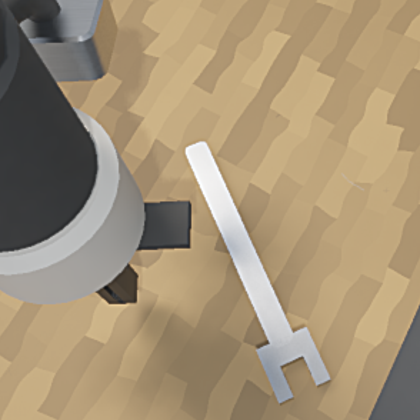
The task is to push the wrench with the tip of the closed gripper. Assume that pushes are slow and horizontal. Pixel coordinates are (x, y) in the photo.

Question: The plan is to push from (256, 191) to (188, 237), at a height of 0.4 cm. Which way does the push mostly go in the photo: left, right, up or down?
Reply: left

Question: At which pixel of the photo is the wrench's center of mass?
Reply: (251, 272)

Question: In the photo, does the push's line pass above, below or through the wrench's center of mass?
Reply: Above it

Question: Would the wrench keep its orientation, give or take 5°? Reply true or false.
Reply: false
